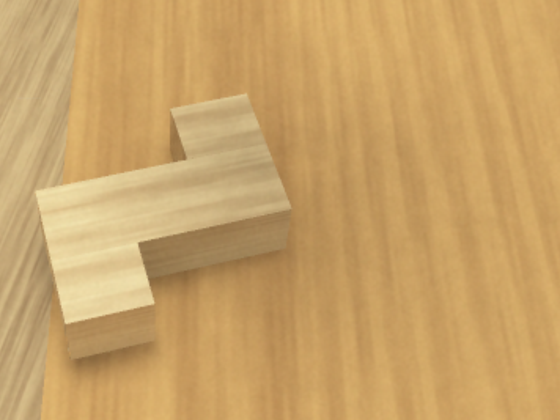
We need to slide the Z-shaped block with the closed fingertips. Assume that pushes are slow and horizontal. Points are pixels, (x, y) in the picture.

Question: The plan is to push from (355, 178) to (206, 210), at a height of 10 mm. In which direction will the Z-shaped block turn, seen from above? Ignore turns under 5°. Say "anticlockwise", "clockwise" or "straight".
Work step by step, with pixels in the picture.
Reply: In the picture, it goes mostly left.
The center of mass is at (163, 220).
The push's line passes through the center of mass.
Pushing left, through the center of mass, slides it with almost no turn.
Answer: straight
